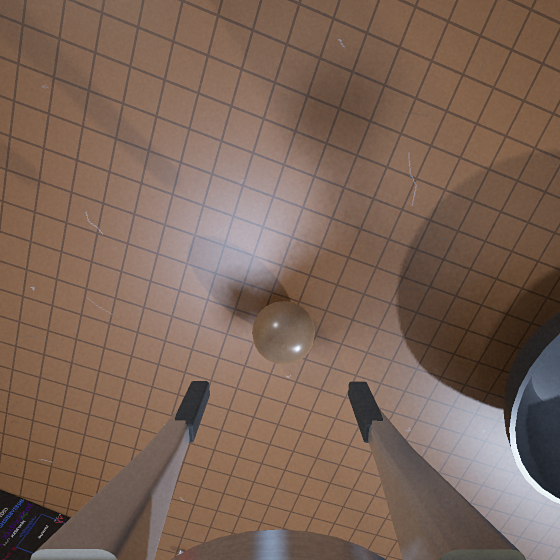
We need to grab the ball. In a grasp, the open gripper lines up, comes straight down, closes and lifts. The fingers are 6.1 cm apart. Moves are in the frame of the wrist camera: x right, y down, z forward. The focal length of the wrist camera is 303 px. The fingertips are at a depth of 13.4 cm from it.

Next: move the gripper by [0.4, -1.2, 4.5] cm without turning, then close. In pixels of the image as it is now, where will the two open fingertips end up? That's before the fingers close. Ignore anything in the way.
[234, 340] and [338, 340]

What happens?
It's held firmly, and lifts cleanly.

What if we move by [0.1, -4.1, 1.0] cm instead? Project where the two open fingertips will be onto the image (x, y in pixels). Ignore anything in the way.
[217, 294] and [346, 294]

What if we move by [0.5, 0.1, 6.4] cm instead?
[239, 355] and [333, 355]

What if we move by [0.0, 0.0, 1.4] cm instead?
[216, 377] and [341, 377]

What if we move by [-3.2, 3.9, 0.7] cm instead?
[145, 467] and [276, 467]

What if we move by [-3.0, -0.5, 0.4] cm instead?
[147, 373] and [281, 373]

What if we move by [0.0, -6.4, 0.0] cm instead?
[209, 244] and [348, 244]

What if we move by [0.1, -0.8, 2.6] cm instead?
[222, 356] and [338, 356]
